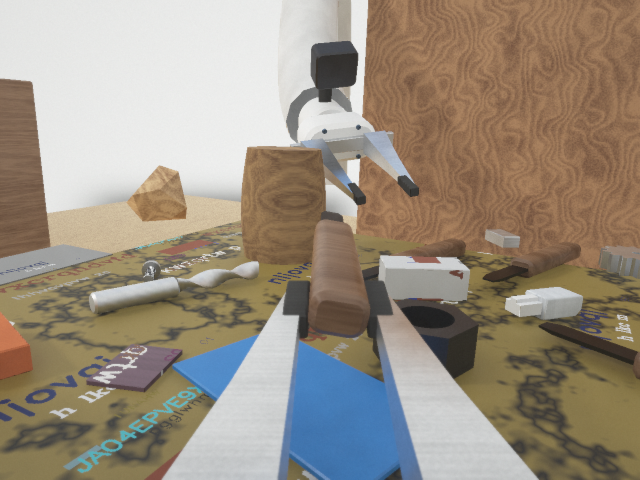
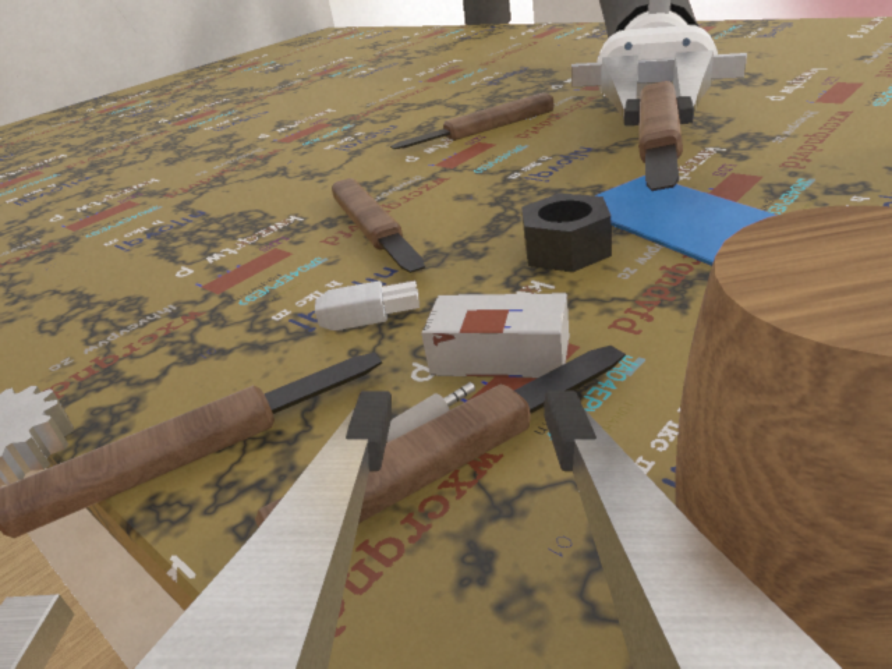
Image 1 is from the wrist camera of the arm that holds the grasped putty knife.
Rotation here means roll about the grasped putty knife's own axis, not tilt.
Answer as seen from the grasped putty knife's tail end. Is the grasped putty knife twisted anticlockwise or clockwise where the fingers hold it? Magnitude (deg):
Clockwise, 10 degrees
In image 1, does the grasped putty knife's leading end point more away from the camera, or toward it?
Away
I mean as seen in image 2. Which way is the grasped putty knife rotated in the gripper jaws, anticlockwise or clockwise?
Anticlockwise
